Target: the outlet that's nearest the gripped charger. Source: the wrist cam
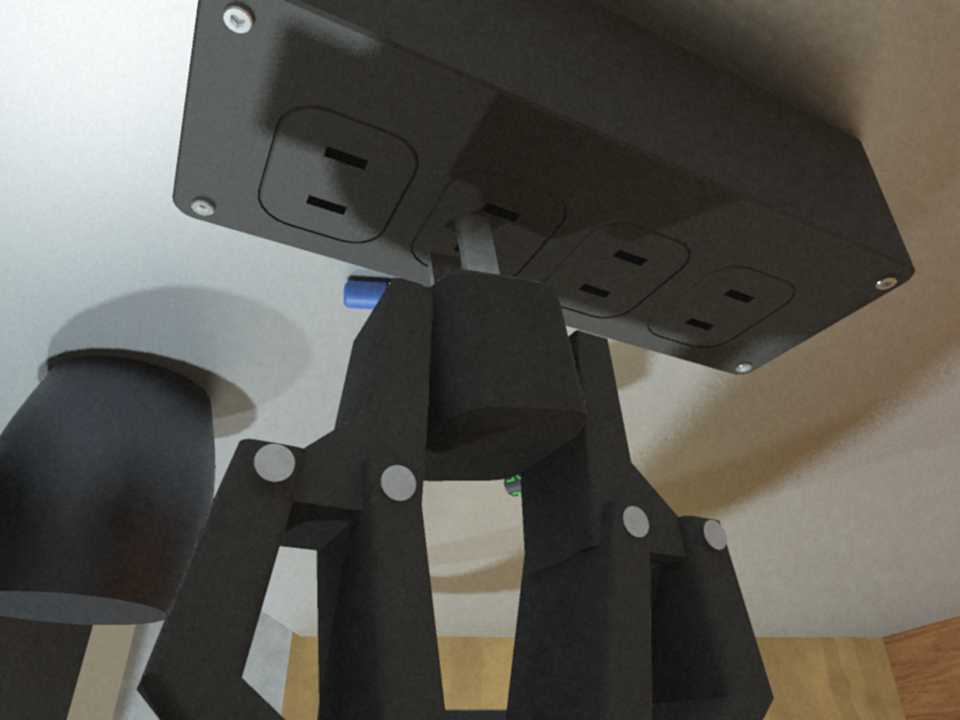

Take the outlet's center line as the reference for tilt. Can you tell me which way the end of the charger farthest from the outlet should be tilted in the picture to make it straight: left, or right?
Left
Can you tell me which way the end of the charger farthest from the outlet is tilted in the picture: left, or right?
Right
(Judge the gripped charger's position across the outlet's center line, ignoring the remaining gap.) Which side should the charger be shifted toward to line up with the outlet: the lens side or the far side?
the far side
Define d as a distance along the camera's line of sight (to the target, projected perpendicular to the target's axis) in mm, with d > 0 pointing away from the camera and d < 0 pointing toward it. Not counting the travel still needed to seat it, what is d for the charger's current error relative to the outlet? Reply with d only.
-3.9
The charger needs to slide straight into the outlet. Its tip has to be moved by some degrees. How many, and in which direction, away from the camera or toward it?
4 degrees, away from the camera.
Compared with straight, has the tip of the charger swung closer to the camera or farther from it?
closer
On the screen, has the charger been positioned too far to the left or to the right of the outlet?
It has been positioned too far to the left.
